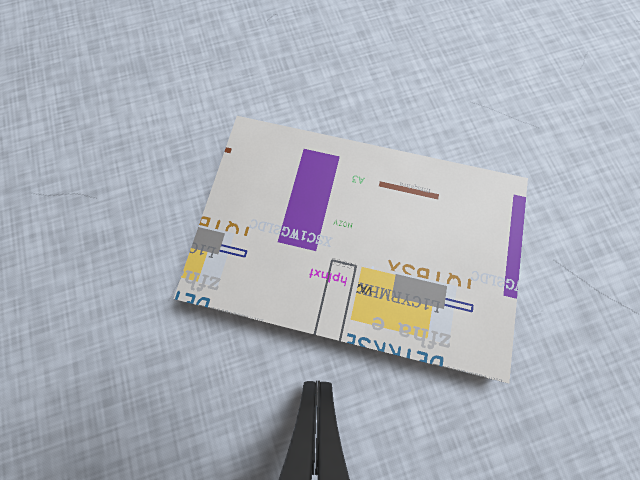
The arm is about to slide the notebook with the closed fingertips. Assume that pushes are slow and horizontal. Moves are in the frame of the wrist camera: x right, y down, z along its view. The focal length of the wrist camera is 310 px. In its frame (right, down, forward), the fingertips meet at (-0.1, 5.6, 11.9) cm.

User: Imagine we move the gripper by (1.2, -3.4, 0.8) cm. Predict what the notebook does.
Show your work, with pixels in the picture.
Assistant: The push goes from (317, 386) to (345, 293).
In the picture, it goes mostly up.
The center of mass is at (357, 238).
The push's line passes through the center of mass.
Pushing up, through the center of mass, slides it with almost no turn.
Answer: It slides along with almost no turn.

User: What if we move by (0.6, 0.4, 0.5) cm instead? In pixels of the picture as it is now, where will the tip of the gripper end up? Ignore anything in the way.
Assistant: (332, 391)

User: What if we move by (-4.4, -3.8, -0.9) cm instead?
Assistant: (193, 292)
